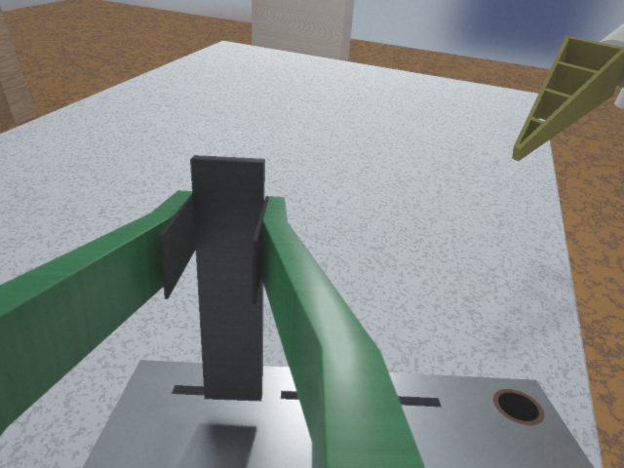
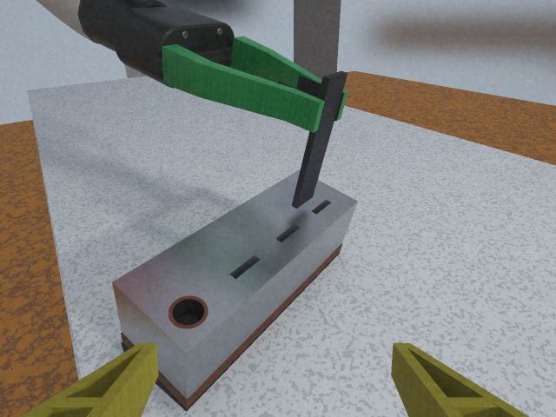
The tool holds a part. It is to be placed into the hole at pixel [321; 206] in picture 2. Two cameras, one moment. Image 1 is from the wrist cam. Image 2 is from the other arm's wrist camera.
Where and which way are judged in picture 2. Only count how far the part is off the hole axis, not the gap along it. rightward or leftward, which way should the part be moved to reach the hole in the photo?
rightward
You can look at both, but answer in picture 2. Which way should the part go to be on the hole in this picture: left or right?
right
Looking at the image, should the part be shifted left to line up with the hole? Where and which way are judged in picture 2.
No
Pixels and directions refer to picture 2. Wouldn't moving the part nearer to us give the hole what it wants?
No
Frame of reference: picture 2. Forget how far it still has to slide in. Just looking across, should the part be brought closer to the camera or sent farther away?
farther away
